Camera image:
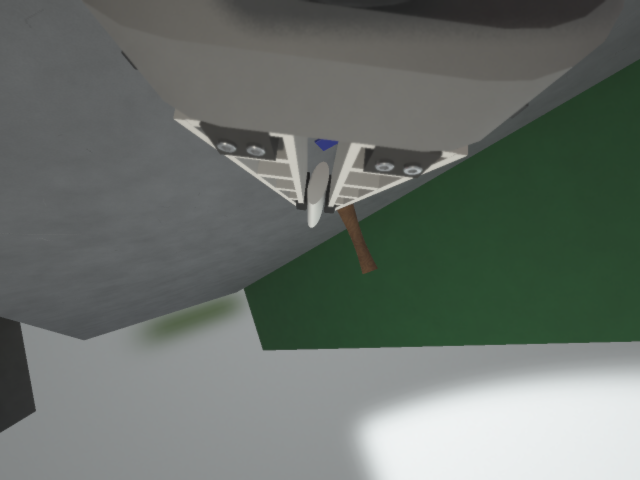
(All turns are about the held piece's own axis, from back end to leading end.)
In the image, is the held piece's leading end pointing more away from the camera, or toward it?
Away
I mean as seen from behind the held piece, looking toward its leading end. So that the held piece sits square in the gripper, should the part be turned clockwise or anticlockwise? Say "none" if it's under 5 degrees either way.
Anticlockwise
